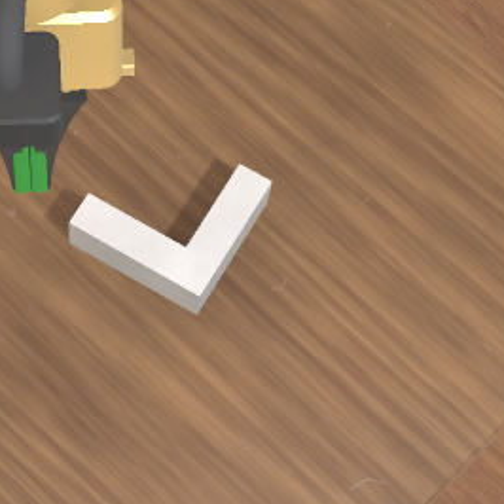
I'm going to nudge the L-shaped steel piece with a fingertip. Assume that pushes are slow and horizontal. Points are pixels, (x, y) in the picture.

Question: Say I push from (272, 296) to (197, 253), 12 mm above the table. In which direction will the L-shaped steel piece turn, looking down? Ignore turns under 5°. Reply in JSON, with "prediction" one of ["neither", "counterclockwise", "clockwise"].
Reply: {"prediction": "neither"}
